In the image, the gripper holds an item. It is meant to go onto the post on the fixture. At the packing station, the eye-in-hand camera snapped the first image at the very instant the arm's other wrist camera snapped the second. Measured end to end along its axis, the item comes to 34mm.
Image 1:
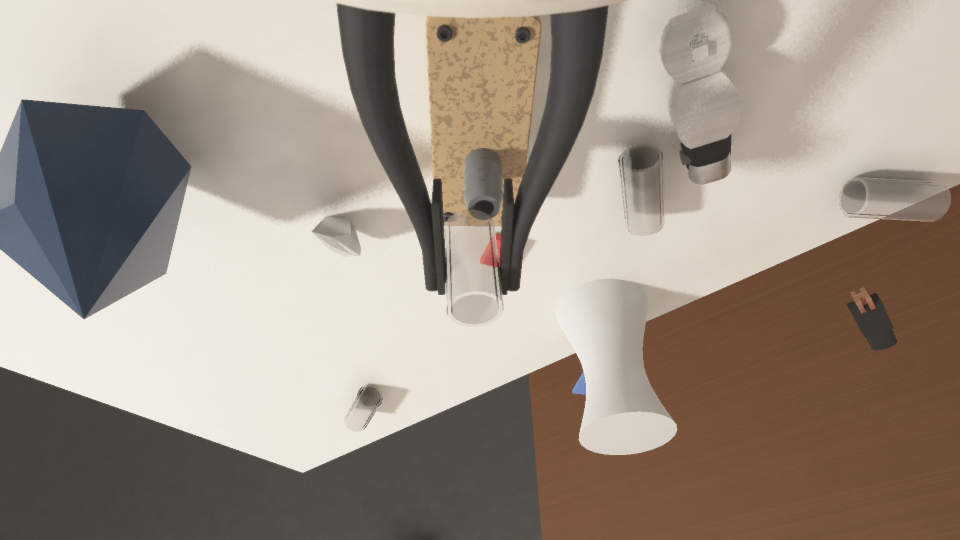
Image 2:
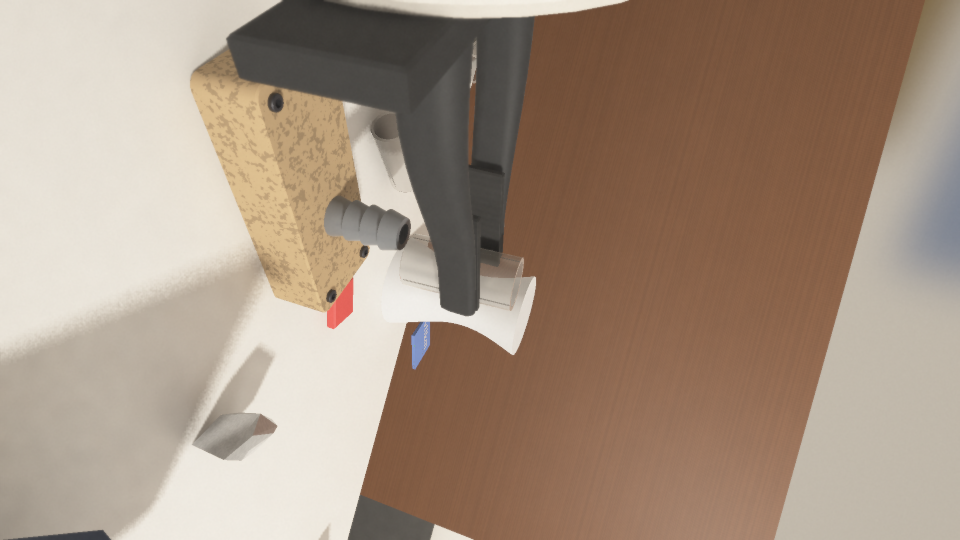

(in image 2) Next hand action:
Tilt the item's tail end 2 degrees down in the image, pivoting on its leading end. Shift the item 7 mm up in the image and 1 mm closer to the camera. Then push it straight on.
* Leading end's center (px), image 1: [469, 227]
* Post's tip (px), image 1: [483, 208]
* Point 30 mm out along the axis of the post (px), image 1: [485, 276]
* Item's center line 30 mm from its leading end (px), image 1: [474, 298]
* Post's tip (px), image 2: [403, 234]
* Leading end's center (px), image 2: [409, 259]
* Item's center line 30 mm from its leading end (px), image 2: [502, 281]
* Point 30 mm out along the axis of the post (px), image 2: [495, 258]
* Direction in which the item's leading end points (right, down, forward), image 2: [-0.95, -0.22, 0.19]
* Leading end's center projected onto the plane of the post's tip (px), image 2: [398, 255]
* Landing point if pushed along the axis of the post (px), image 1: [469, 220]
